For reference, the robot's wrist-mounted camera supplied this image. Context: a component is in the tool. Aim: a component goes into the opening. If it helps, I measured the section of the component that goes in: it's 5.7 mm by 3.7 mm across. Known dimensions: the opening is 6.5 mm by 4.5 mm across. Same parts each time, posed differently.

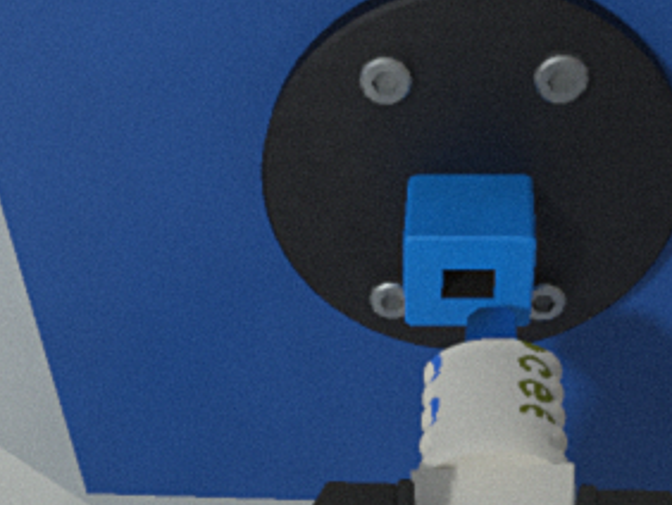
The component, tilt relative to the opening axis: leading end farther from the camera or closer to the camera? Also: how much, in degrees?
0 deg
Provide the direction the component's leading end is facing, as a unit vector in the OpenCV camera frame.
[0.09, -0.69, 0.72]

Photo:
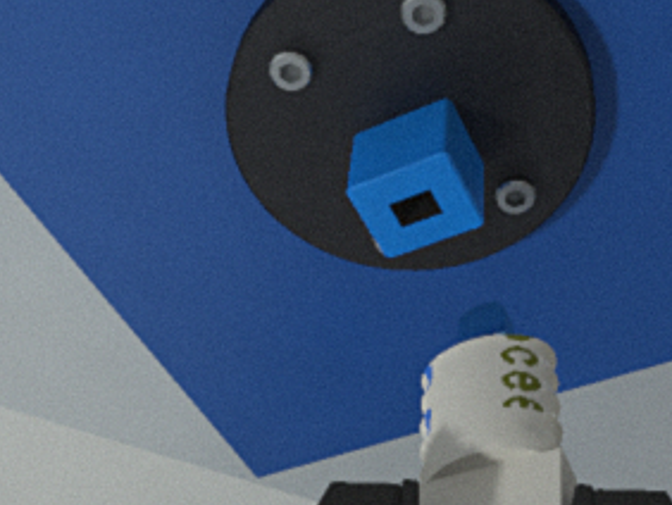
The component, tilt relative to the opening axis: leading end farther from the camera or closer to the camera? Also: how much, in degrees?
farther, 2 deg
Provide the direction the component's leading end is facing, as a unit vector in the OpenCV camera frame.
[0.08, -0.70, 0.71]

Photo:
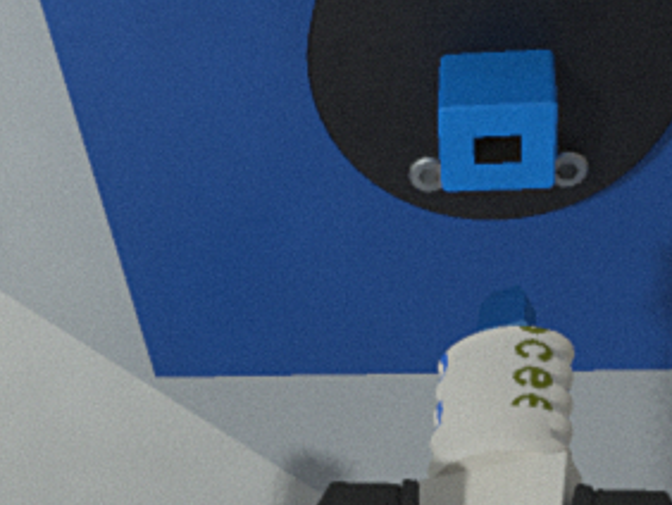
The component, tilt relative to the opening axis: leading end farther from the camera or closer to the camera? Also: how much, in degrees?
closer, 2 deg
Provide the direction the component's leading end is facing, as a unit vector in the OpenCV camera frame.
[0.14, -0.75, 0.64]

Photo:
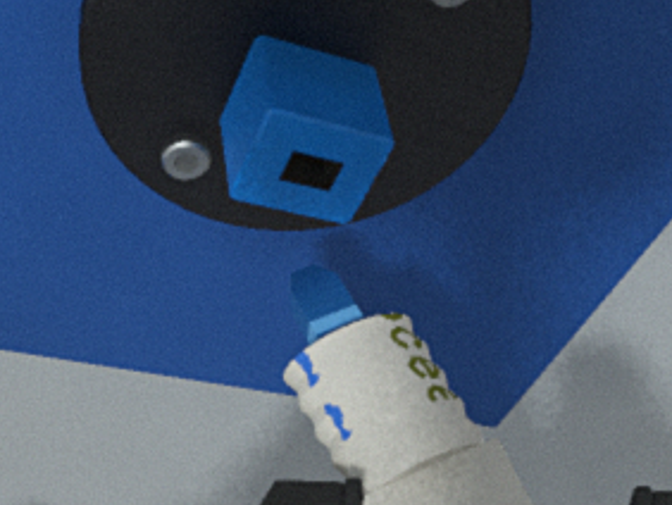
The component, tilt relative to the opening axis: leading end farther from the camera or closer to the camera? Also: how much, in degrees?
closer, 12 deg
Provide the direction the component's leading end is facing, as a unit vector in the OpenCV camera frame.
[-0.46, -0.79, 0.40]

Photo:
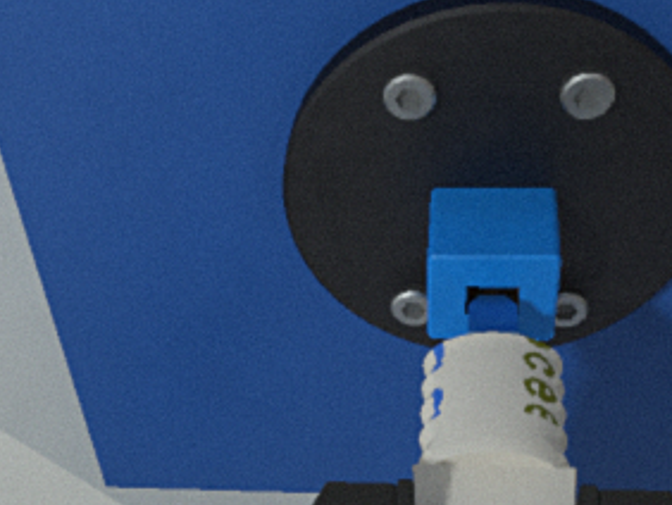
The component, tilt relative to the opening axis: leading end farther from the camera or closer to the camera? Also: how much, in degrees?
0 deg
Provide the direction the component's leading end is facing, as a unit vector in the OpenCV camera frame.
[0.09, -0.73, 0.68]

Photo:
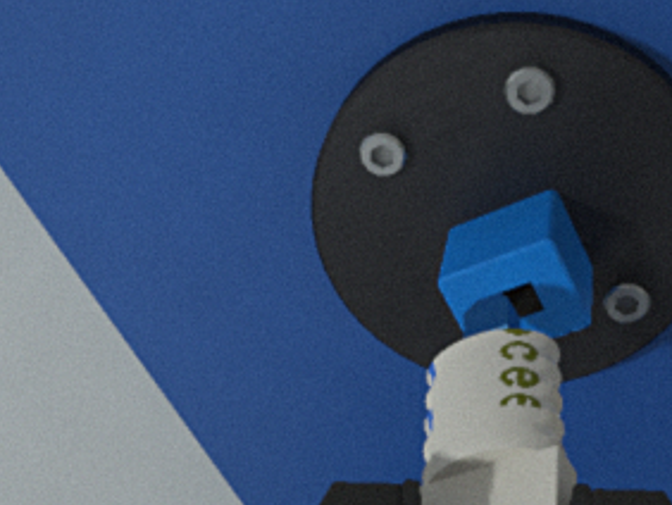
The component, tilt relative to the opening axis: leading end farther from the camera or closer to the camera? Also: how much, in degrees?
closer, 9 deg
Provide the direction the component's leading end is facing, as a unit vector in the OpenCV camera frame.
[0.09, -0.73, 0.68]

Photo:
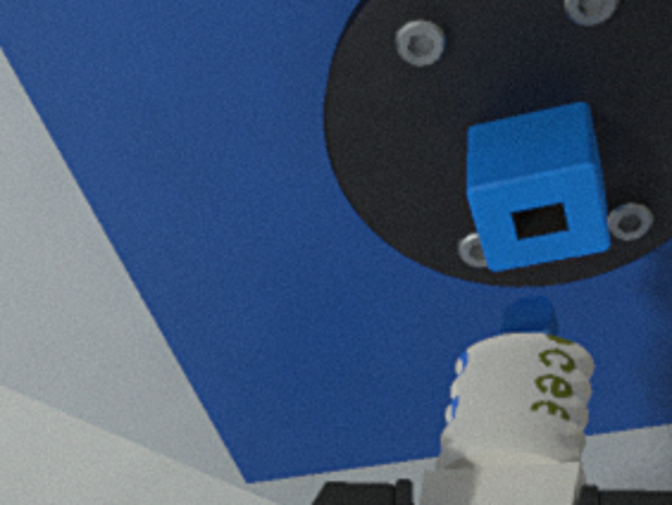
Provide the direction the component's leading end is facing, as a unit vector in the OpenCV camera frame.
[0.22, -0.72, 0.66]

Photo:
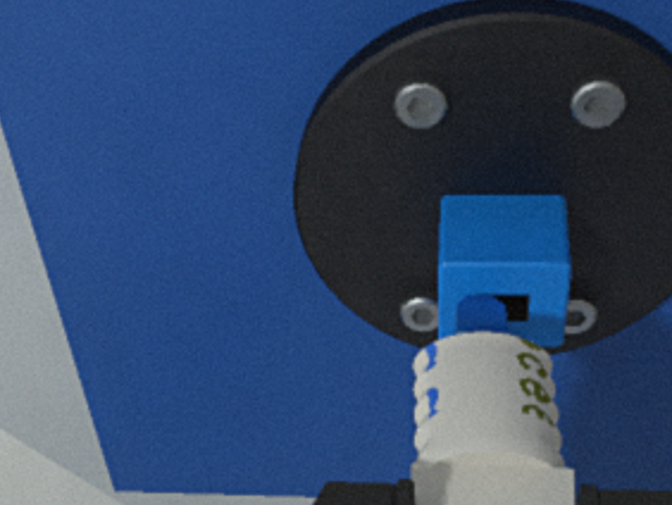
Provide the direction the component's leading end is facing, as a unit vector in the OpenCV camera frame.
[0.04, -0.73, 0.68]
